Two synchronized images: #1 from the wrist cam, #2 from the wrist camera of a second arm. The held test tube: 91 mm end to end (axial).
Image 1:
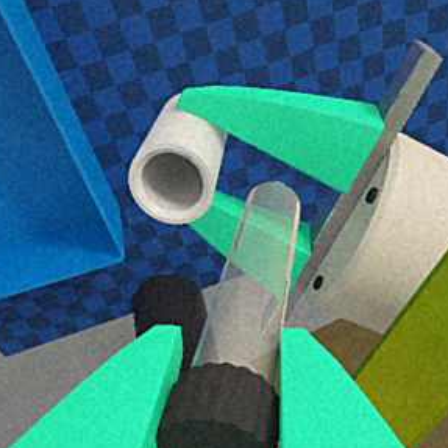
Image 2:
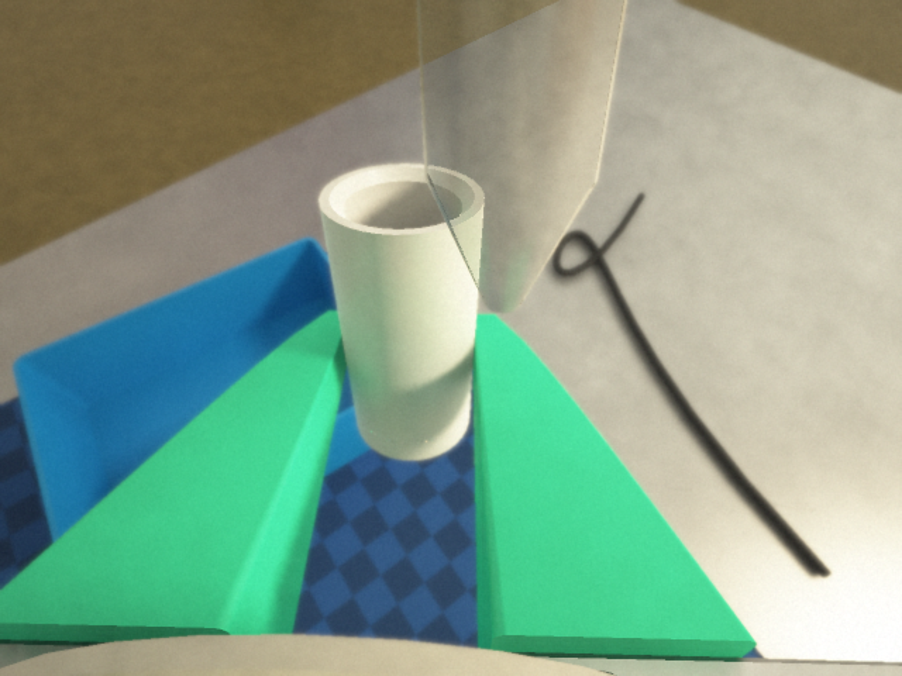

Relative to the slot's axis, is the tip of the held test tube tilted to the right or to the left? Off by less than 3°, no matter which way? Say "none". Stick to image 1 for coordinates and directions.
Right

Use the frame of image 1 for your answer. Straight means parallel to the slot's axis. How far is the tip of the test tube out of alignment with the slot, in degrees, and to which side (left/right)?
5.1 degrees, right

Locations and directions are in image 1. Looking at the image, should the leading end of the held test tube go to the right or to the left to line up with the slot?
Left

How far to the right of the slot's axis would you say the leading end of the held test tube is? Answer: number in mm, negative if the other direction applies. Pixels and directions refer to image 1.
27.9
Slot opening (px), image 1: [171, 185]
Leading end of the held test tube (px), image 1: [277, 187]
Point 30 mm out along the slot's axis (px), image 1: [150, 240]
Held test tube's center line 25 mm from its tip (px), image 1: [267, 232]
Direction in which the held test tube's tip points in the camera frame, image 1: [0.09, -0.64, 0.76]
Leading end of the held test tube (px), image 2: [502, 303]
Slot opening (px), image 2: [402, 194]
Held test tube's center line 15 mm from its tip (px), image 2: [511, 139]
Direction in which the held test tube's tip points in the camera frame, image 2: [0.02, 0.81, 0.59]
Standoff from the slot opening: 1.0 mm
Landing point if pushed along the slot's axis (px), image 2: [501, 311]
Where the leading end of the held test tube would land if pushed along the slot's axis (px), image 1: [277, 186]

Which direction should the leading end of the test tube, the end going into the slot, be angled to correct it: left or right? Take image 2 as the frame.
left

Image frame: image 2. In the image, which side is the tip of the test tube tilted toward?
Right
